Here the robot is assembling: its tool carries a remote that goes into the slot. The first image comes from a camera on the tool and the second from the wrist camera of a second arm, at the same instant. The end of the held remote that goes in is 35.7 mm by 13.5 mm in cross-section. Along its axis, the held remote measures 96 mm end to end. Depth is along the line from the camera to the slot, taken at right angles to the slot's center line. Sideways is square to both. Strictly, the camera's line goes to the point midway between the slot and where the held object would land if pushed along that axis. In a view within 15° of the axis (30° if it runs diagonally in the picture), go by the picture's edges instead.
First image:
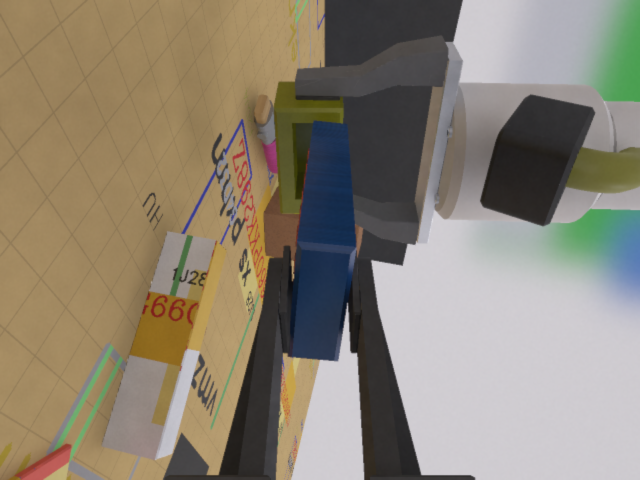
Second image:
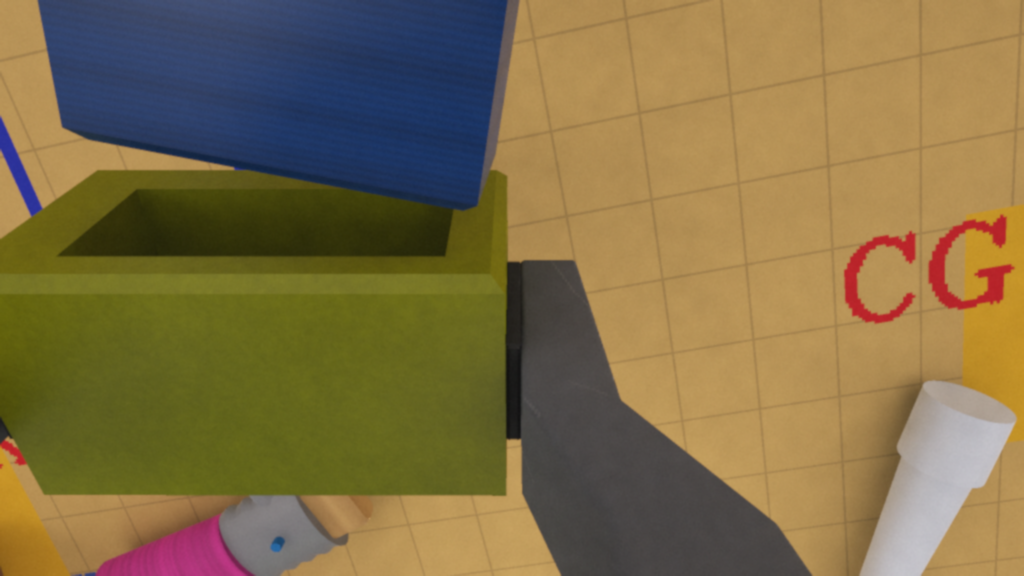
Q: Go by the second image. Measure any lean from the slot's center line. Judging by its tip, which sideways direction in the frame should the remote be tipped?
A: Right

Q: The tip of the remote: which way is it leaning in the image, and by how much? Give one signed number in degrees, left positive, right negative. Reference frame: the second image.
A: 9°

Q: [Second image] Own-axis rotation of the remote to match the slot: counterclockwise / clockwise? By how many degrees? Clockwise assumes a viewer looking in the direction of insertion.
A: Counterclockwise, 5°

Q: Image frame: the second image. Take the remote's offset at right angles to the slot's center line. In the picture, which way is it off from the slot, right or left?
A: right

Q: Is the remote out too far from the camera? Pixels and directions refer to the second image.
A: No

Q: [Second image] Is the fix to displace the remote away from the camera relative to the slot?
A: Yes

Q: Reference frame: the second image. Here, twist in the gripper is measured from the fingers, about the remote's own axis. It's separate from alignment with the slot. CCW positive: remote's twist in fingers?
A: -6°

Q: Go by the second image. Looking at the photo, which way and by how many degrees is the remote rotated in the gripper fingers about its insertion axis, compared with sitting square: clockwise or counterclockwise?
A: clockwise, 6°
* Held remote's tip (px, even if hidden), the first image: (325, 163)
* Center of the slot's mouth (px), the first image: (312, 163)
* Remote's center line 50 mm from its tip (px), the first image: (323, 219)
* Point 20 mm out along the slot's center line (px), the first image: (311, 188)
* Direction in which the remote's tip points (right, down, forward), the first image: [0.03, -0.51, 0.86]
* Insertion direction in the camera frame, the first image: [0.01, -0.64, 0.77]
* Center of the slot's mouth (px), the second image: (275, 219)
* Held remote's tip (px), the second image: (299, 154)
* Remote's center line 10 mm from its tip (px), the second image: (299, 45)
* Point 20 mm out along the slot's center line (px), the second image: (235, 27)
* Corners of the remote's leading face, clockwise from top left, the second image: (88, 140), (158, 106), (480, 167), (463, 210)
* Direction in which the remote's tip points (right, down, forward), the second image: [-0.16, 0.85, 0.51]
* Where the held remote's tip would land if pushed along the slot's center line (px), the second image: (315, 245)
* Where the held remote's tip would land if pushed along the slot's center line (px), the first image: (325, 151)
